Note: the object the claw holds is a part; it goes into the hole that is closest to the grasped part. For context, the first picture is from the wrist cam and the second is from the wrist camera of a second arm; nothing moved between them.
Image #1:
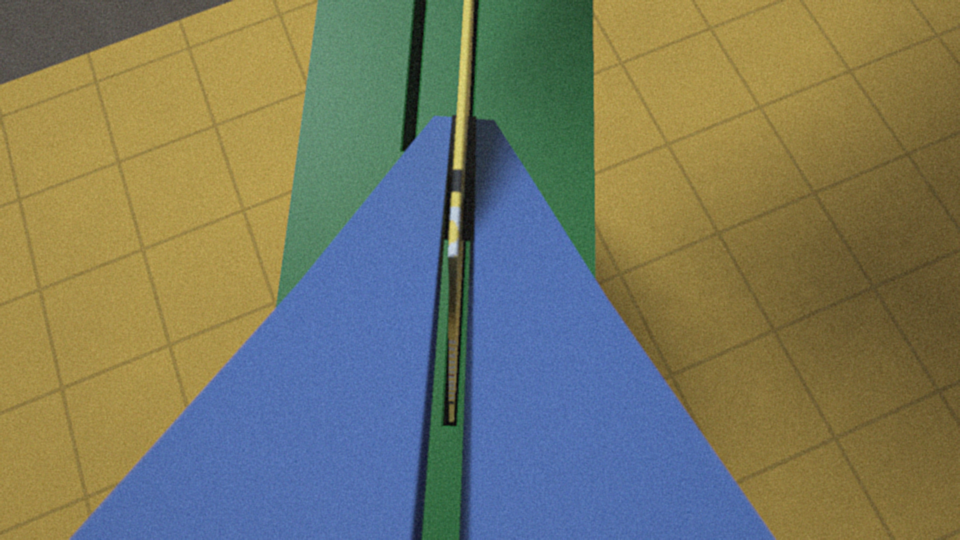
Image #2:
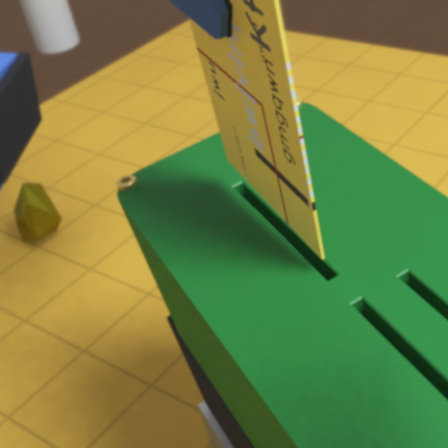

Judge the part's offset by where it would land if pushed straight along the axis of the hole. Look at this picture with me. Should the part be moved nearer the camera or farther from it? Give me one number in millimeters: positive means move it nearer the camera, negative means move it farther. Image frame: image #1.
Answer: -1.2 mm
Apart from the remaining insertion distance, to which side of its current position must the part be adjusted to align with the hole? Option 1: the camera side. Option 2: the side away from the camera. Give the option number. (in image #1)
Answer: 2
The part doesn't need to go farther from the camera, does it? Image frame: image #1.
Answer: Yes, it does.
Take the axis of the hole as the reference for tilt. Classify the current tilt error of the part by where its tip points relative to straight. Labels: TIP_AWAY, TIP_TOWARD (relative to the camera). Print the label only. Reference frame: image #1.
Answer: TIP_TOWARD
